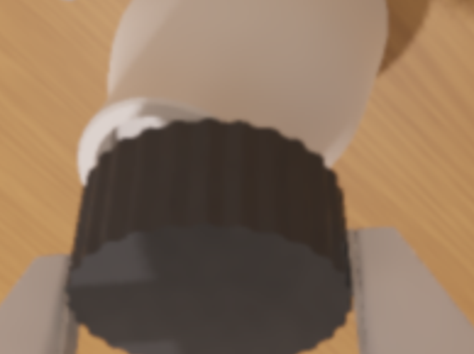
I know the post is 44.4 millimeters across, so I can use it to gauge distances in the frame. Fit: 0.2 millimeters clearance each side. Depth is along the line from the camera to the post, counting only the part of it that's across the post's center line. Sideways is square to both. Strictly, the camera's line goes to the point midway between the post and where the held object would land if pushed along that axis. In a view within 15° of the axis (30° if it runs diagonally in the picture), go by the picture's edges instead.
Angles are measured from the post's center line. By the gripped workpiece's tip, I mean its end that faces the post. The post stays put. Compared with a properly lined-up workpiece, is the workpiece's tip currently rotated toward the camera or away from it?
The tip is rotated 5° toward the camera.

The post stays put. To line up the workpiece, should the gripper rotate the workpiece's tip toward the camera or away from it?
Rotate the tip 5° away from the camera.

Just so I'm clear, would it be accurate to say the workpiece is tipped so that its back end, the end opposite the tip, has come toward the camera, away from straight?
No

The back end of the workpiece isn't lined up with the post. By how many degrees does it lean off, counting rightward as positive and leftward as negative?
+20°

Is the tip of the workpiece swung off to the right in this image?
No.

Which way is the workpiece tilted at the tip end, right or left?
Left

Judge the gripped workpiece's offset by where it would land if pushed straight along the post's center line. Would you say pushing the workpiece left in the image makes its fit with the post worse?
No

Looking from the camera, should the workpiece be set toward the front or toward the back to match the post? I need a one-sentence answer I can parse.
It should be set toward the back.
